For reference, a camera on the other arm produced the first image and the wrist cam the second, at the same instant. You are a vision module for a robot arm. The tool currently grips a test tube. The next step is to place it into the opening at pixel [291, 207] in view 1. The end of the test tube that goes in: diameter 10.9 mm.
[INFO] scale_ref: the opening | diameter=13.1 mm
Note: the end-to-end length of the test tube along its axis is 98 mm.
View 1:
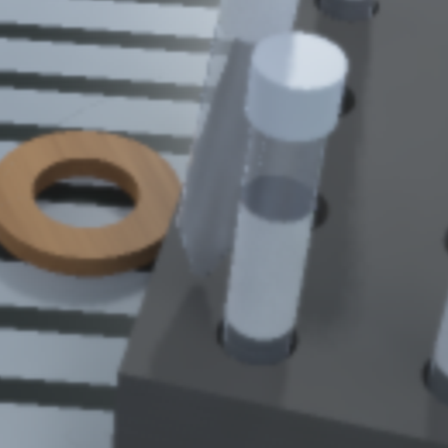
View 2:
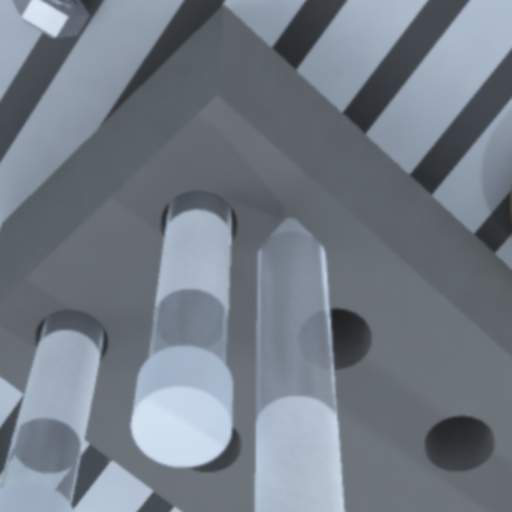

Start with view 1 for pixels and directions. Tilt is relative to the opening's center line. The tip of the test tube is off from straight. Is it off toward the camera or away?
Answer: toward

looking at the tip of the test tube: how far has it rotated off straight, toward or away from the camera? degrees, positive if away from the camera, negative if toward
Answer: -3°

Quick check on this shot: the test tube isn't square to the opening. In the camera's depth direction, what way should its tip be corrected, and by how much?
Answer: Away from the camera, 3°

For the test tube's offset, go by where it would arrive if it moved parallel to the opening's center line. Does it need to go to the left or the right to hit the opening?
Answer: right

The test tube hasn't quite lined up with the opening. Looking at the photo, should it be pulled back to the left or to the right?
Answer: It should be pulled back to the right.

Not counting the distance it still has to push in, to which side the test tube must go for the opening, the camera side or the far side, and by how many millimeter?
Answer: To the far side, 22 mm.

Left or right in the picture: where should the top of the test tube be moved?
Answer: Left
